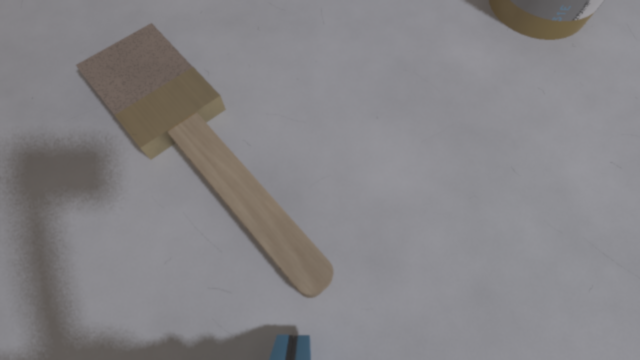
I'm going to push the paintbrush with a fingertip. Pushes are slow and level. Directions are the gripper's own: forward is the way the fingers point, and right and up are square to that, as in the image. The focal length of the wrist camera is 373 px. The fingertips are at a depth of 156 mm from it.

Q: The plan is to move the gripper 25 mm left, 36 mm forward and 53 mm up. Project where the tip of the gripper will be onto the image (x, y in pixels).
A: (249, 208)

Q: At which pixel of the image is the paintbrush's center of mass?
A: (186, 128)

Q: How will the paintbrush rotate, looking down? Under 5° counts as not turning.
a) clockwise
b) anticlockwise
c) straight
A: b
